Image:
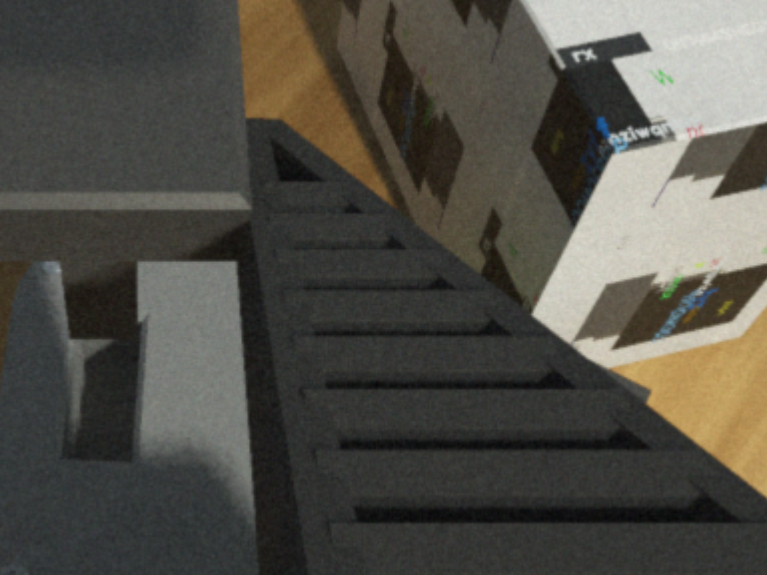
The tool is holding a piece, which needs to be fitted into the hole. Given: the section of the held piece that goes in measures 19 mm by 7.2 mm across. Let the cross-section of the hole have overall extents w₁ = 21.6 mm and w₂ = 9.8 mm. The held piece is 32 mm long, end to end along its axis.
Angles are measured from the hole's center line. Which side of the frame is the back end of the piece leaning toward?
Right
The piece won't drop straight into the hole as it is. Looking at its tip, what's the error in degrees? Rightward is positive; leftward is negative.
-2°
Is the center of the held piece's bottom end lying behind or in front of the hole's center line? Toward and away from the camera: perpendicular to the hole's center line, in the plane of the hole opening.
In front
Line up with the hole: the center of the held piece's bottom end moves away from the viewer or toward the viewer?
Away
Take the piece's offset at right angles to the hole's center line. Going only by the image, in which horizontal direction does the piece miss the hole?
Rightward
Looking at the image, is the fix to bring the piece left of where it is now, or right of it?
The fix is to bring it left.
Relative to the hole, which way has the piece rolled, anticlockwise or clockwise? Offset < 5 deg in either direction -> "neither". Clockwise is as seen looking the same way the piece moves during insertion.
neither
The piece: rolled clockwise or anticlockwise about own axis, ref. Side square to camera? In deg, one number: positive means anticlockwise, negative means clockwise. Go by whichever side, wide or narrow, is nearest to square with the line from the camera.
-5
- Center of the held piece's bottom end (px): (105, 261)
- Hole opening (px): (102, 384)
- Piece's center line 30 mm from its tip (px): (94, 92)
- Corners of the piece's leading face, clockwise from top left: (76, 190), (138, 190), (137, 339), (69, 339)
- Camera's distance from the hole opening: 16.4 cm
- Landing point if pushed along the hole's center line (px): (125, 411)
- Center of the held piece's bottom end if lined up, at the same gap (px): (76, 230)
